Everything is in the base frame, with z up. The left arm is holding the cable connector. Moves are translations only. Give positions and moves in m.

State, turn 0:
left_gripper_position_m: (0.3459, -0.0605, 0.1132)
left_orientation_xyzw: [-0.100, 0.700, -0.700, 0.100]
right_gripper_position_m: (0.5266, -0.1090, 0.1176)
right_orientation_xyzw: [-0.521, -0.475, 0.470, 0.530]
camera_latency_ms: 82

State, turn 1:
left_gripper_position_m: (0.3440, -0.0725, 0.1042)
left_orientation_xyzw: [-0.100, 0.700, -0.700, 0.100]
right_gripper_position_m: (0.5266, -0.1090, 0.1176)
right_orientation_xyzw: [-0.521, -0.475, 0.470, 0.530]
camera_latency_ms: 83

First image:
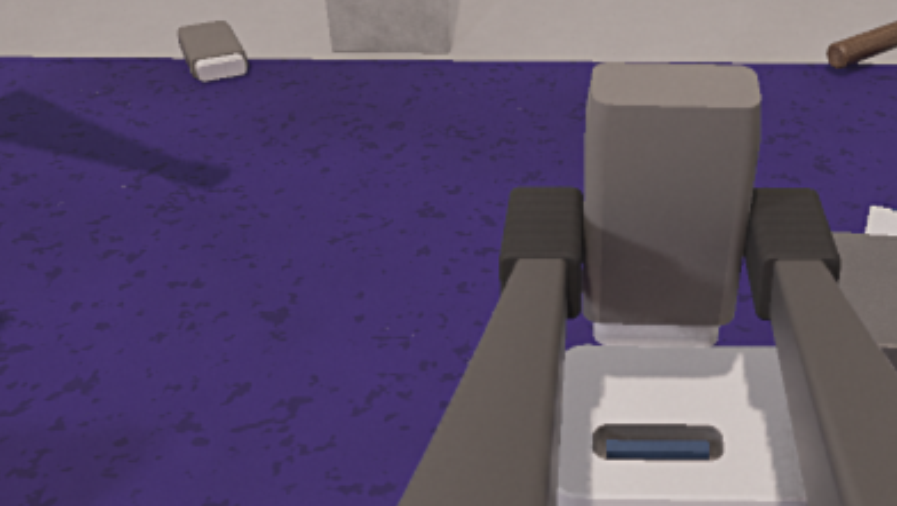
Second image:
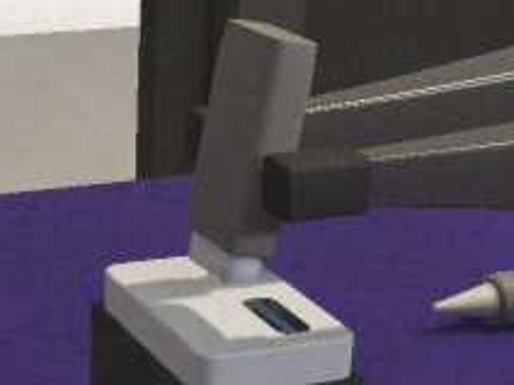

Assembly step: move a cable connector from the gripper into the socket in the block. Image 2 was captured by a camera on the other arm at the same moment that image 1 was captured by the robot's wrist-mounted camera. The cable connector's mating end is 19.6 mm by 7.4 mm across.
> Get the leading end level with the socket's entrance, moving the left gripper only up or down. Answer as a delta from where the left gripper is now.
(0.0000, 0.0000, -0.0111)
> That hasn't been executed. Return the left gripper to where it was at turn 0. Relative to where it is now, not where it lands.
(0.0019, 0.0120, 0.0090)
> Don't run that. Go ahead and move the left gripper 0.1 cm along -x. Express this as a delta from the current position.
(-0.0010, 0.0000, 0.0000)
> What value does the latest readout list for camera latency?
83 ms
